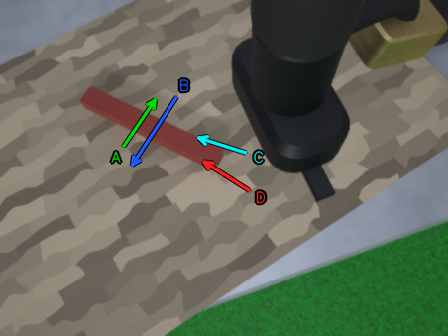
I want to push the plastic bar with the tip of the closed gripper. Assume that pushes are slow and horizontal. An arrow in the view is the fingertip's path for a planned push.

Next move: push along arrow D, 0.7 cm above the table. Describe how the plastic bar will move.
It slides along with almost no turn.
